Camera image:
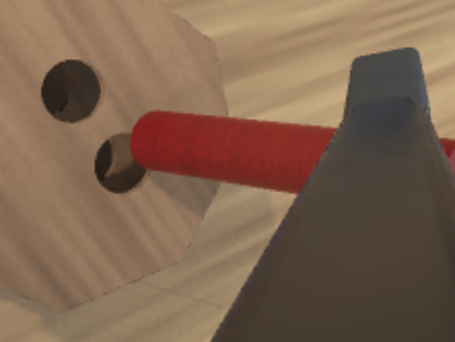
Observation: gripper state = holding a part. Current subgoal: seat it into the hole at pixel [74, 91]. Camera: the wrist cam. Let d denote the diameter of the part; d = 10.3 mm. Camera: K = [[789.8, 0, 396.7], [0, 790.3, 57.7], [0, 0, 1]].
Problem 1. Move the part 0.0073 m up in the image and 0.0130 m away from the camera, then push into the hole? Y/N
No. That move goes the wrong way. Tilt the part's back end 10.4° toward the camera, pivoting on its tip. Shift the part 0.0073 m up in the image and 0.0130 m toward the camera. Then guide it straight in.
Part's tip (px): (155, 140)
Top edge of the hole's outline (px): (77, 59)
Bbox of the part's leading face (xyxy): [130, 110, 179, 170]
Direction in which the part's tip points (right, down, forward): [-0.82, -0.02, 0.58]

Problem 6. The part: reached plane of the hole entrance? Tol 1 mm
No
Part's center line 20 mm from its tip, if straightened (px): (218, 147)
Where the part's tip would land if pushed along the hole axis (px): (142, 138)
